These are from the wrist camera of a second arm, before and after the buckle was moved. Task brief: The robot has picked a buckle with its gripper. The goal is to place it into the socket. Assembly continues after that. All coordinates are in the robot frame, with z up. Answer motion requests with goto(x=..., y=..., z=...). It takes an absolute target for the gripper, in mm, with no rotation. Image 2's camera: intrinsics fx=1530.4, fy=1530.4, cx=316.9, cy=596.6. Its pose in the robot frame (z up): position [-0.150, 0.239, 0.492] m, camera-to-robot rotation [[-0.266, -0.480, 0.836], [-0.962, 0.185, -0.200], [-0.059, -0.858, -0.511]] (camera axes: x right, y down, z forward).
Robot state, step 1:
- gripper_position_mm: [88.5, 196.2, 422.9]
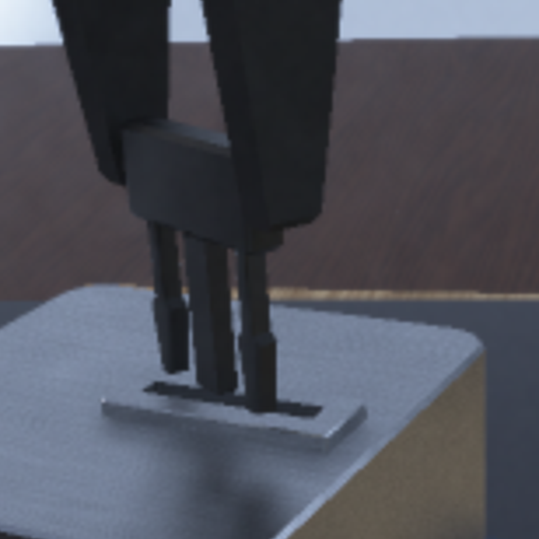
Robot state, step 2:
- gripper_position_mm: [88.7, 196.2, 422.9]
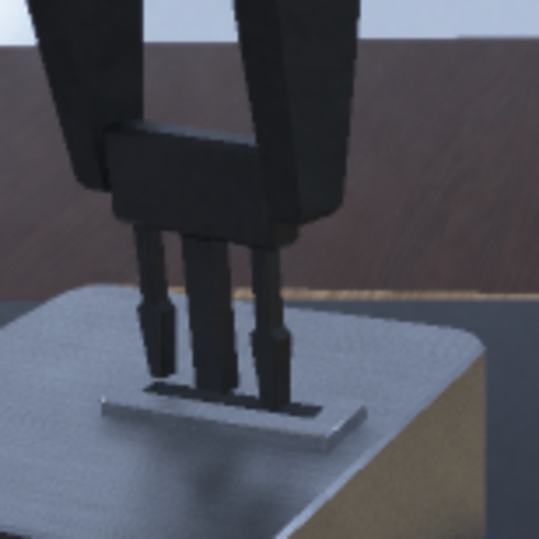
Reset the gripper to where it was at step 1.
goto(x=88.5, y=196.2, z=422.9)
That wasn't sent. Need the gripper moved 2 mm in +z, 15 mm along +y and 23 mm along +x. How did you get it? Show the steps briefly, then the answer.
Now at [88.7, 196.2, 422.9]
Move by [23.0, 15.0, 2.0]
x: 88.7 + 23.0 = 111.7
y: 196.2 + 15.0 = 211.2
z: 422.9 + 2.0 = 424.9
=> goto(x=111.7, y=211.2, z=424.9)
